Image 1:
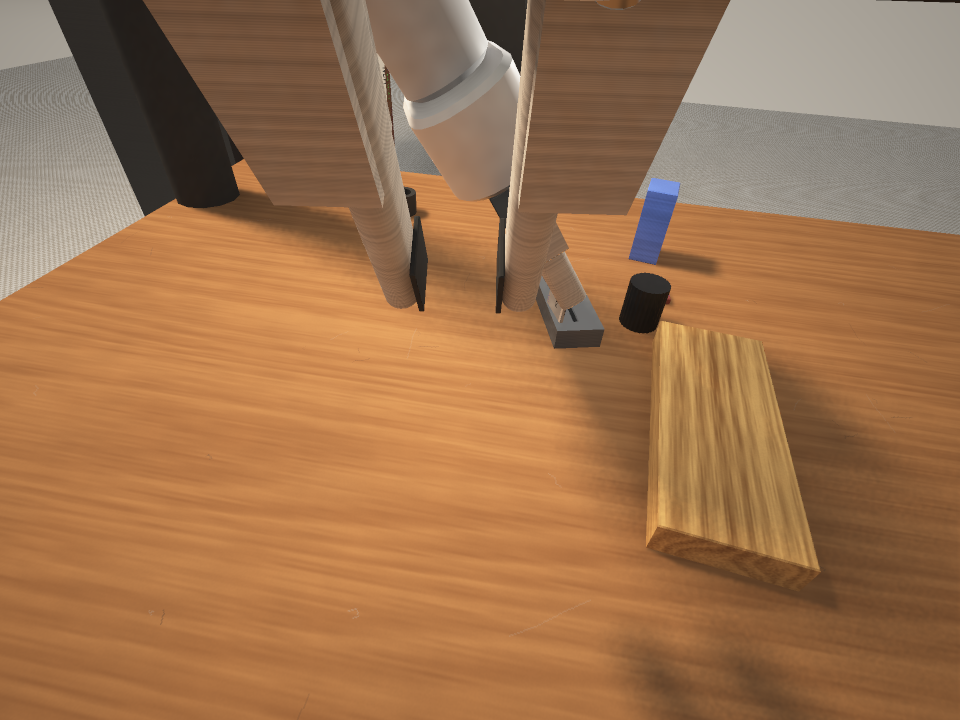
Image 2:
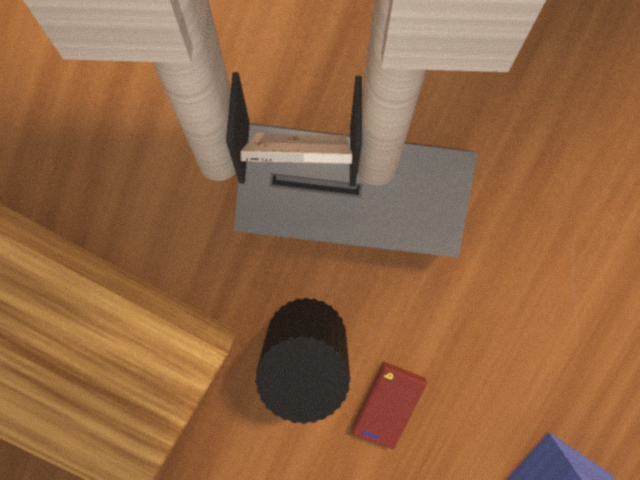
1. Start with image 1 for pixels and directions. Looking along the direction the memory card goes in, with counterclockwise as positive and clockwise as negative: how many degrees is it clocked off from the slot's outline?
5°
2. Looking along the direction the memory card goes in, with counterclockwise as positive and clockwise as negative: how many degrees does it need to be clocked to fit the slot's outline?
-5°
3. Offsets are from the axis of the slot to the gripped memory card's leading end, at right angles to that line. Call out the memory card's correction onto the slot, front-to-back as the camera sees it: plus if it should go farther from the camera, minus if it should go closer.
+9.7 mm
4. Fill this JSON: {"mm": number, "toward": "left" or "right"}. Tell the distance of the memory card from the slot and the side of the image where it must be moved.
{"mm": 9.9, "toward": "right"}
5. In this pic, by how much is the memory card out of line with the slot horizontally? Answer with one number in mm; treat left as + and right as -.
+9.9 mm
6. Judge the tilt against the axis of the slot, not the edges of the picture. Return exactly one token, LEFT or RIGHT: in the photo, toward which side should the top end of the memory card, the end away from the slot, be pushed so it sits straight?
LEFT
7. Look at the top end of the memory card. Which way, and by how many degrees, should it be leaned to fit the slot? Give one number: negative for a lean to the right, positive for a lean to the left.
+4°
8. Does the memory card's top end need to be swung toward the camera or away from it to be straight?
The top end needs to be swung toward the camera.
